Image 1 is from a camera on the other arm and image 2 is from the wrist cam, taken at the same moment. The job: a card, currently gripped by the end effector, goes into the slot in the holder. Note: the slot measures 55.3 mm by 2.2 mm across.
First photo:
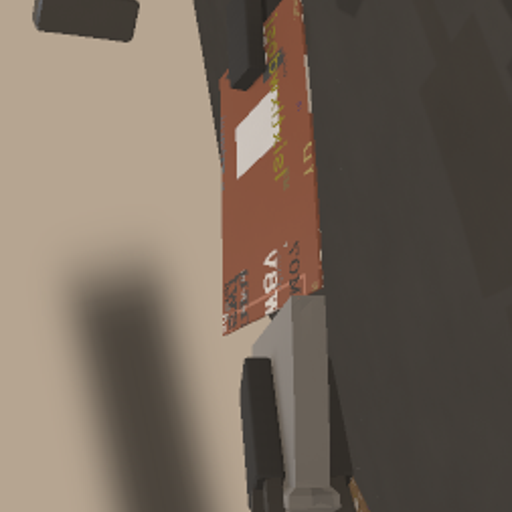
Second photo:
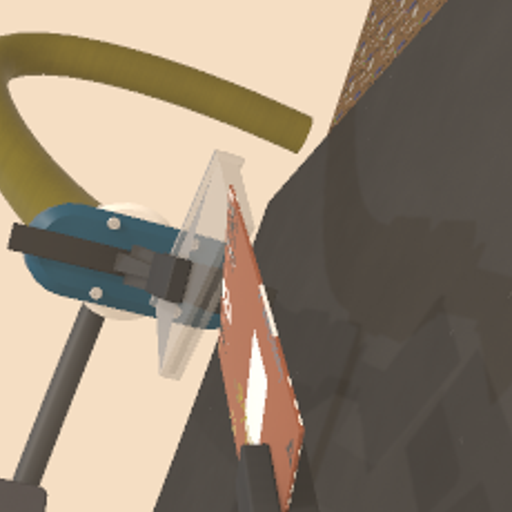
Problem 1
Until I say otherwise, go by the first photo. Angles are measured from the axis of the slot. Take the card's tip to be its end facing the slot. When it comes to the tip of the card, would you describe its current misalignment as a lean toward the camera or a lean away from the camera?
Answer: Toward
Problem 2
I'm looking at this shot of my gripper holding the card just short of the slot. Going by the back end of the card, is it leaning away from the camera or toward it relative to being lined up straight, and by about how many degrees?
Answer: Away from the camera, 2°
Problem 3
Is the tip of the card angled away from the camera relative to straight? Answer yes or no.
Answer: no
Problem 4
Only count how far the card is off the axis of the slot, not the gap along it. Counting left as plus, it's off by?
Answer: 3.7 mm
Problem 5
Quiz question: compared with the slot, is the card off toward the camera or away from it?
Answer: Away from it
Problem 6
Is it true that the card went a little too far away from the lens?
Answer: Yes
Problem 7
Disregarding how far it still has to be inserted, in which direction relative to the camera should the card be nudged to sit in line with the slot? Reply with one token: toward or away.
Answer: toward
